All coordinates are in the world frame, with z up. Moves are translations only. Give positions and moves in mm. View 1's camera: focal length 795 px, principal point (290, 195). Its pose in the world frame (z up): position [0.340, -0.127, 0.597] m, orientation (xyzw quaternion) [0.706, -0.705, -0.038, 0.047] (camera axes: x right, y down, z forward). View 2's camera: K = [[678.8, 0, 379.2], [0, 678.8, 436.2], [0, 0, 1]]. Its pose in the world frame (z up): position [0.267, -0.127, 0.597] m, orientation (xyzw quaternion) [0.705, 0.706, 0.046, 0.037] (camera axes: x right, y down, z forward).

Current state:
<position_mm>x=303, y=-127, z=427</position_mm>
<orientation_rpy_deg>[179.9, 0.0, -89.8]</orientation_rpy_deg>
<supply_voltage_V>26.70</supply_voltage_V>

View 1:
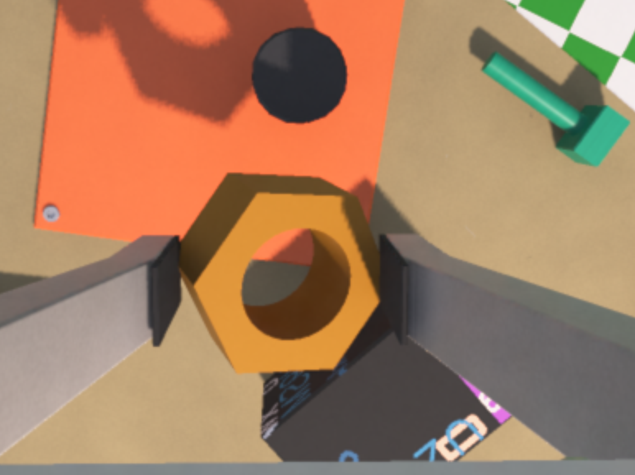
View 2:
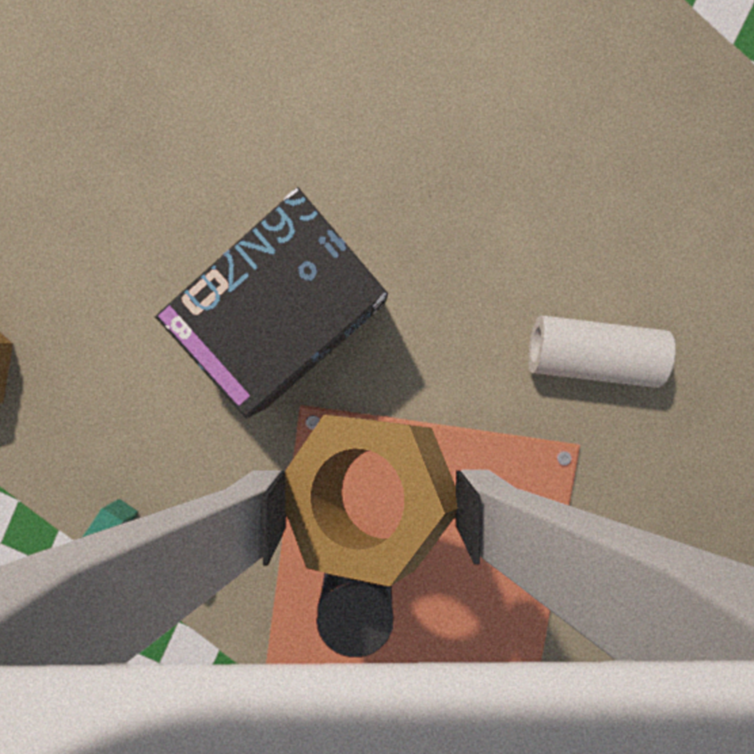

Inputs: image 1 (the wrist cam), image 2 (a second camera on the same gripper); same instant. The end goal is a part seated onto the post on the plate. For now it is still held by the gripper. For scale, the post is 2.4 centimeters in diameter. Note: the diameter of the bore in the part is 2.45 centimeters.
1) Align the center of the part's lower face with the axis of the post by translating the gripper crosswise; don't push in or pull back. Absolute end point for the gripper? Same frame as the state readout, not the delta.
x=344, y=-135, z=427
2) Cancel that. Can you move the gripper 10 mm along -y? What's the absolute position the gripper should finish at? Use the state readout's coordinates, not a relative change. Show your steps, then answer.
Now at x=303, y=-127, z=427
Move by x=0, y=-10, z=0
x: 303 + 0 = 303
y: -127 - 10 = -137
z: 427 + 0 = 427
Answer: x=303, y=-137, z=427
